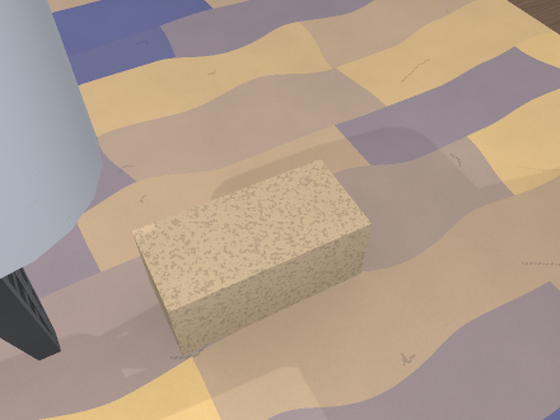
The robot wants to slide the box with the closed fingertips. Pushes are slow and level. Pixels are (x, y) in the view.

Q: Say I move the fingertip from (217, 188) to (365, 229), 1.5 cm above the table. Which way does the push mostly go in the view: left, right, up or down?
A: right

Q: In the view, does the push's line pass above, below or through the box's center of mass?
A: Above it

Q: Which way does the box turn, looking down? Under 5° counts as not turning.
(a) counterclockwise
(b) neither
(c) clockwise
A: c
